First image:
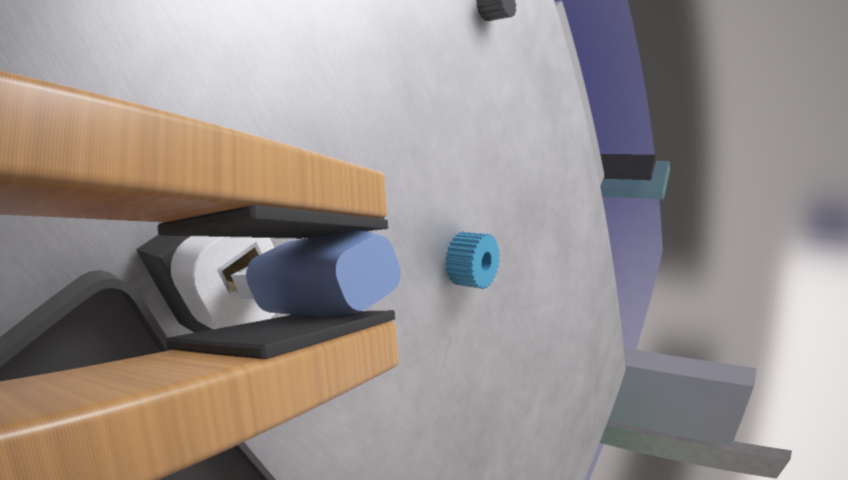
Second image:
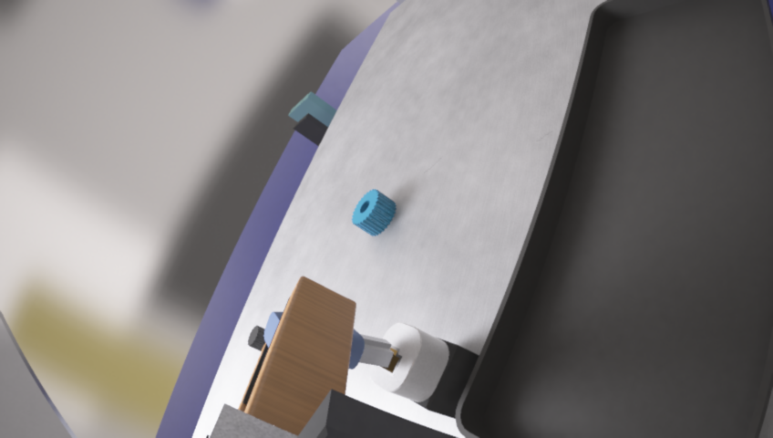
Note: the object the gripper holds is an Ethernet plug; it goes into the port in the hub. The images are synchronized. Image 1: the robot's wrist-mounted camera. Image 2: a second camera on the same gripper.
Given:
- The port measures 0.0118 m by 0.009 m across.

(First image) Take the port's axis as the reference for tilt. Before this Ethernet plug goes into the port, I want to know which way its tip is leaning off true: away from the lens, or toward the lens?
Away from the lens
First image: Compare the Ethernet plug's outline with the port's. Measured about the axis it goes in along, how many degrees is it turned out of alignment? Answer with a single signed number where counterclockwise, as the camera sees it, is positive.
-9 degrees
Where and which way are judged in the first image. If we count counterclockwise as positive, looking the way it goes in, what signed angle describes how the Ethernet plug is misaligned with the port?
-9°
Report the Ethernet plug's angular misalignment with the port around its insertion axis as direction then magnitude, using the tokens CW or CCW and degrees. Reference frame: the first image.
CW 9
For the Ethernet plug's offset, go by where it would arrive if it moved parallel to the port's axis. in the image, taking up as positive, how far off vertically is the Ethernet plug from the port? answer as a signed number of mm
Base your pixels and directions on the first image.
-1.4 mm
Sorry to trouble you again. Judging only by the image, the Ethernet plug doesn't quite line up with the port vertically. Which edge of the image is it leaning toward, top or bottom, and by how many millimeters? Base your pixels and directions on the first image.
Bottom, 1.4 mm
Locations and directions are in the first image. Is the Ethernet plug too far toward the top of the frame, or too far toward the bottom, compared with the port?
Too far toward the bottom
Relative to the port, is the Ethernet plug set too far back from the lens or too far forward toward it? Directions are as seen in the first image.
Too far back from the lens, 1.6 mm.
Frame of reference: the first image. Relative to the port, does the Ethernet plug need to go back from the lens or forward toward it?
Forward toward the lens, 1.6 mm.
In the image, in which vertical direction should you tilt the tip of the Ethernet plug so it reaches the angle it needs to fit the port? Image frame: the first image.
Up
